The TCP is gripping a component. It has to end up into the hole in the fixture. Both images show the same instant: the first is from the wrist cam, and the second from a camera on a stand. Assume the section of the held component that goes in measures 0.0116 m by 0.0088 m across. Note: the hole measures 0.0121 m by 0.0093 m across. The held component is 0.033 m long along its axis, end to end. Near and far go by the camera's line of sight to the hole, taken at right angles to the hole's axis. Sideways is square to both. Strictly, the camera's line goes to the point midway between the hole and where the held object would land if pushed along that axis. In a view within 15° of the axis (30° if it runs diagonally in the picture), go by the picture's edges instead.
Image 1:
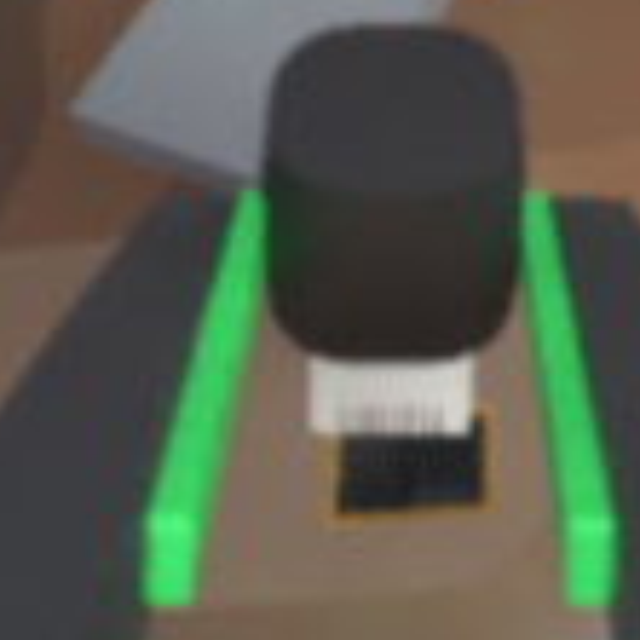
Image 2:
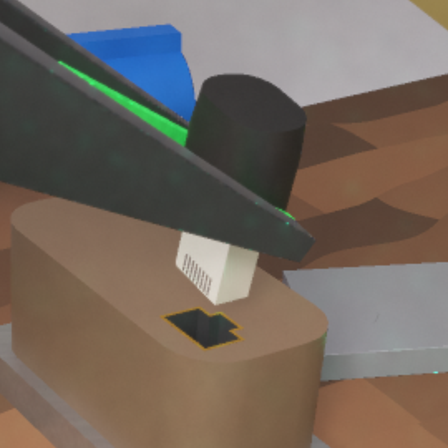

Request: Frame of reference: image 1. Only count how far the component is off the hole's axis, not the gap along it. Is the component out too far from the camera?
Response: Yes
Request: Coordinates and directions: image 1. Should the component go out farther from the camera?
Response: No
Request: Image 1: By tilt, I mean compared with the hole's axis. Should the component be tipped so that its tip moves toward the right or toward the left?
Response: Its tip should move toward the right.
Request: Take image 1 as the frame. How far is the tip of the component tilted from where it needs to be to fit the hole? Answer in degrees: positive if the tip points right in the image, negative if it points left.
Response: -11°
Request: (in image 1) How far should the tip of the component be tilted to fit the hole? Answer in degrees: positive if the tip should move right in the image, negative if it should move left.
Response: +11°
